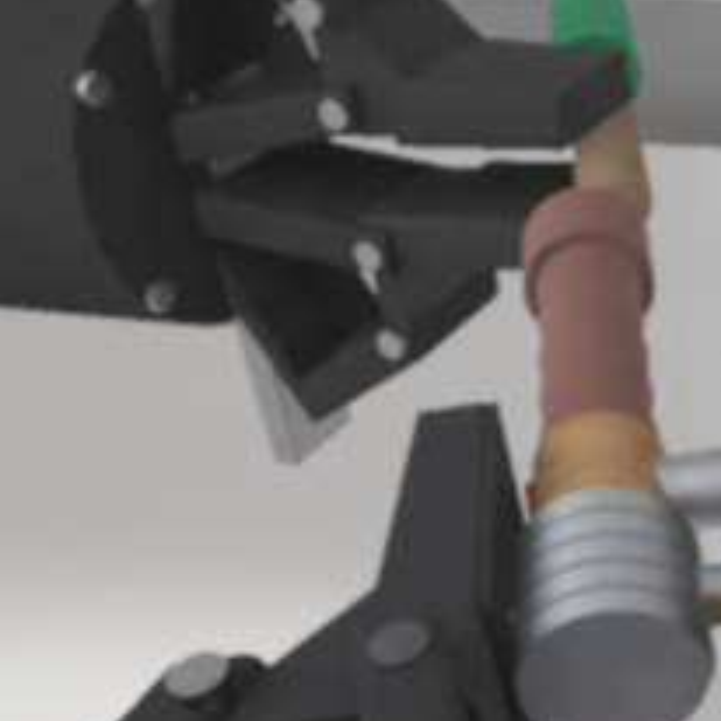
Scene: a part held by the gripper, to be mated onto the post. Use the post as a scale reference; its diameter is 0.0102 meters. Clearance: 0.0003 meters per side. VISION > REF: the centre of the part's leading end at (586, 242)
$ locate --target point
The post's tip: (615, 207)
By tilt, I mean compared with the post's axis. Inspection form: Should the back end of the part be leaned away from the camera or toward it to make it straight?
The back end should be leaned 7° toward the camera.
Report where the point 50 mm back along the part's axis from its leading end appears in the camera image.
(601, 490)
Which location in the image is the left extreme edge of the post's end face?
(590, 210)
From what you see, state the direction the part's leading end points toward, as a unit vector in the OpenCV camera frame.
[-0.09, -0.55, 0.83]
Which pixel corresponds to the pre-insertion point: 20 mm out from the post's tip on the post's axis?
(623, 266)
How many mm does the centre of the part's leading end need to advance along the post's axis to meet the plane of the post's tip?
11.1 mm
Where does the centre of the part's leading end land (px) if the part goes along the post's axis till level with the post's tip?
(584, 211)
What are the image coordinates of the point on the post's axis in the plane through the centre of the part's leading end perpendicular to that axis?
(620, 238)
